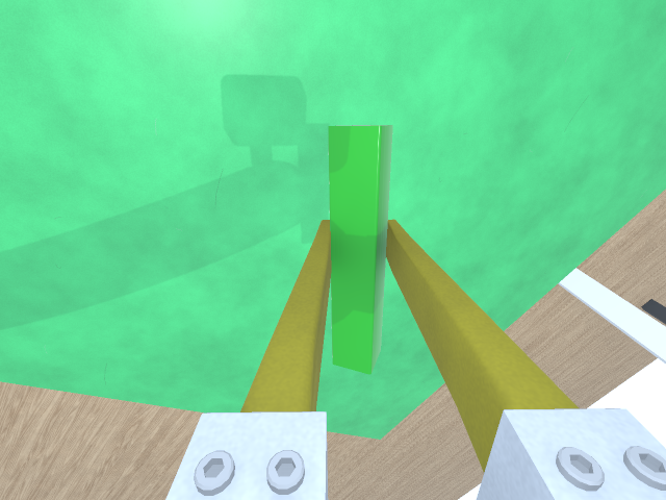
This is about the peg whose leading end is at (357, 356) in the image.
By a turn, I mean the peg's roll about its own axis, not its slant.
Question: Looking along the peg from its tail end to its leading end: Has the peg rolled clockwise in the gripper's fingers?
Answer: yes
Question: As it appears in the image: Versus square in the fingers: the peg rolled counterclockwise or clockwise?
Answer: clockwise
